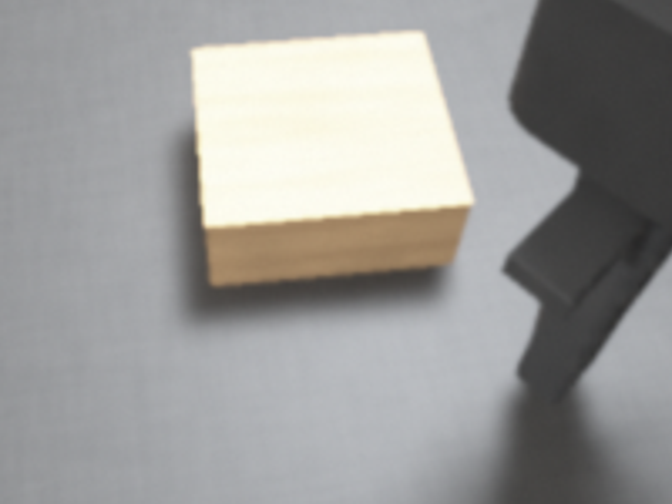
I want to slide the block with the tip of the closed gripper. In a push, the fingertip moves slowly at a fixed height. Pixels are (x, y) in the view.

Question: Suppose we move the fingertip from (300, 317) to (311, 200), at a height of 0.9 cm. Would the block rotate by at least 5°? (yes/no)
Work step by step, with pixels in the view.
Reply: In the view, it goes mostly up.
The center of mass is at (320, 154). Projected to the push's height, it's at (319, 168).
The push's line passes through the center of mass.
Pushing up, through the center of mass, slides it with almost no turn.
Answer: no
